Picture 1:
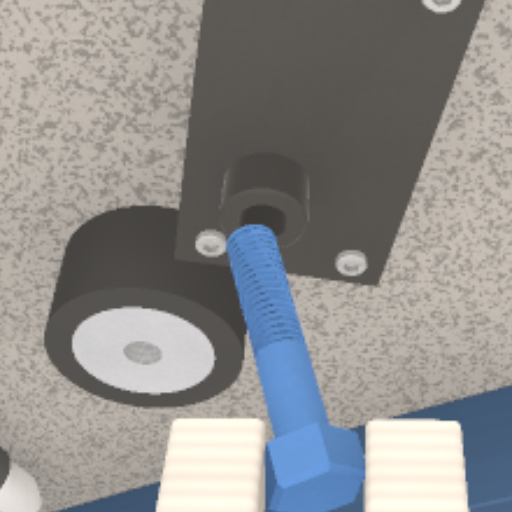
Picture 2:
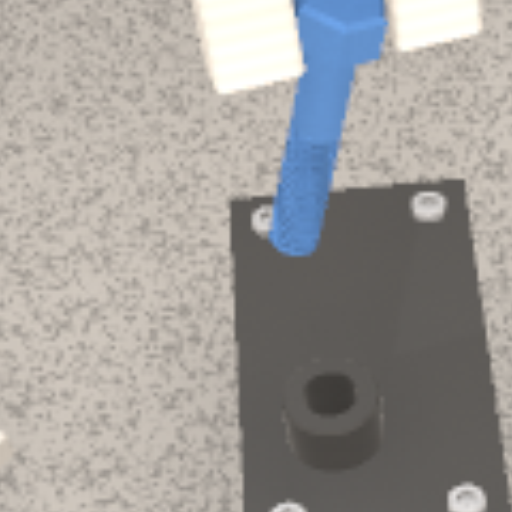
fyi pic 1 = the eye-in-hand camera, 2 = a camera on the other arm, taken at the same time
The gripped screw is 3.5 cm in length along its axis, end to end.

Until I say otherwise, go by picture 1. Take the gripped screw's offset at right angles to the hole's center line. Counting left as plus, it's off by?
1 mm
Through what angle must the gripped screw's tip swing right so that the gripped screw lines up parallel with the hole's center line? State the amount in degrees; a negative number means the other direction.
15
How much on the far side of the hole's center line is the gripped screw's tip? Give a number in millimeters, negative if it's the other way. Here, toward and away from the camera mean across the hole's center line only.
-12
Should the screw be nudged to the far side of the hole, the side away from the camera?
Yes
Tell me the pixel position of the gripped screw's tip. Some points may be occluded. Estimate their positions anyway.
(250, 240)
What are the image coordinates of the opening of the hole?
(263, 222)
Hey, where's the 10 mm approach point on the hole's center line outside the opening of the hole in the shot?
(258, 276)
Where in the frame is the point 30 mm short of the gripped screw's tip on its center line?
(308, 455)
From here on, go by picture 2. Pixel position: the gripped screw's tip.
(293, 239)
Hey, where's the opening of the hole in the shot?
(330, 394)
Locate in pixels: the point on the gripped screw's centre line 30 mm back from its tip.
(335, 33)
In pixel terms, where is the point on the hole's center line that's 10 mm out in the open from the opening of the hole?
(322, 341)
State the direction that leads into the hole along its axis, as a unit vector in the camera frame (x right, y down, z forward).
[0.00, 0.51, 0.86]
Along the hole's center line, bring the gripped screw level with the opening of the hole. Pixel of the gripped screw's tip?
(307, 322)
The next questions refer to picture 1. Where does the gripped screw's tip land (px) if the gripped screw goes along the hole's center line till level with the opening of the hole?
(259, 157)
